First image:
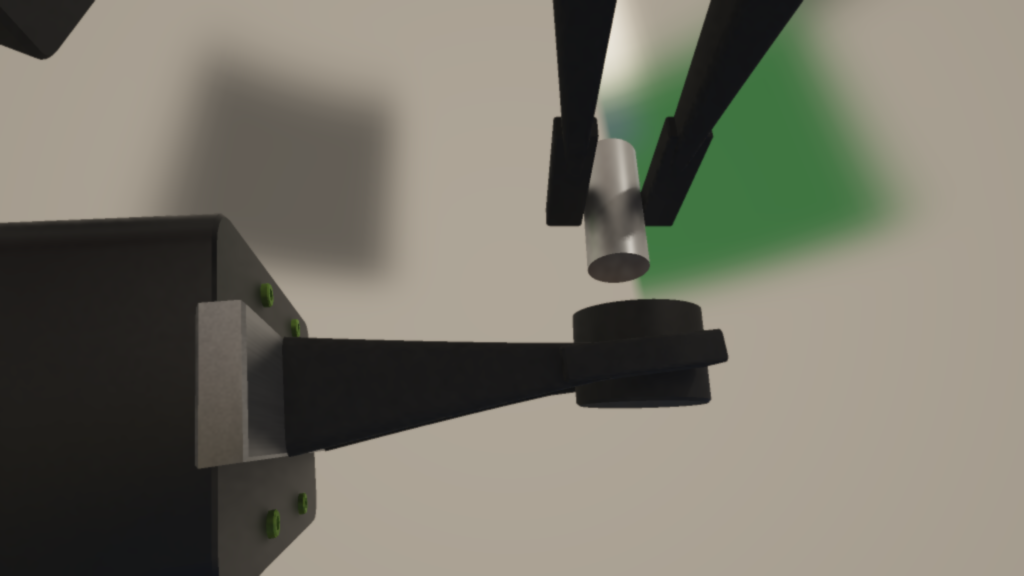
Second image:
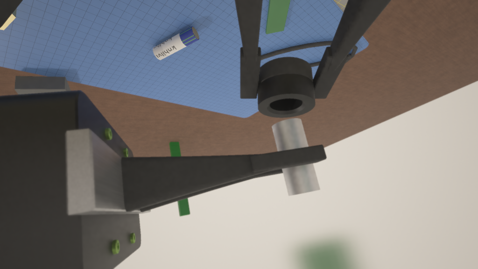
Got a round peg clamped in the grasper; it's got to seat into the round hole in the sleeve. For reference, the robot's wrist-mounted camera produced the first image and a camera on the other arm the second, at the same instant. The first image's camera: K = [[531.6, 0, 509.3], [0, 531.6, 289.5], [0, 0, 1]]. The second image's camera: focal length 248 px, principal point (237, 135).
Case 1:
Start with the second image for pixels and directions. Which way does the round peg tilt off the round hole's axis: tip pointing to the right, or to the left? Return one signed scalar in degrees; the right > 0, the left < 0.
-10
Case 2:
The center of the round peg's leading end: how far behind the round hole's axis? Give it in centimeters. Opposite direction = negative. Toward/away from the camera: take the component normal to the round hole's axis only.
-0.5
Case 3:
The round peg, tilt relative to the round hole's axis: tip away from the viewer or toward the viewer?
toward
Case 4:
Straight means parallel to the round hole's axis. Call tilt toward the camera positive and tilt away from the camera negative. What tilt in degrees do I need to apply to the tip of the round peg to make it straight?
-6°
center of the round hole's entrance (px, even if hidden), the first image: (635, 314)
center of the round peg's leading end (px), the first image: (618, 268)
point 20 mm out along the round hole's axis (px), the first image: (629, 245)
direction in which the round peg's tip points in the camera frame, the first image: [-0.01, 0.89, -0.46]
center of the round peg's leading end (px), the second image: (286, 123)
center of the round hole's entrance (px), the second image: (286, 107)
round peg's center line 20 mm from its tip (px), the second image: (295, 157)
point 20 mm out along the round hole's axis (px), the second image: (288, 138)
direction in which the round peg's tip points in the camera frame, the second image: [-0.19, -0.95, 0.25]
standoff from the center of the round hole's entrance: 1.2 cm
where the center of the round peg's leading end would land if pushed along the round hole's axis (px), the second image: (285, 103)
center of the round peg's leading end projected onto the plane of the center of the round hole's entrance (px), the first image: (621, 312)
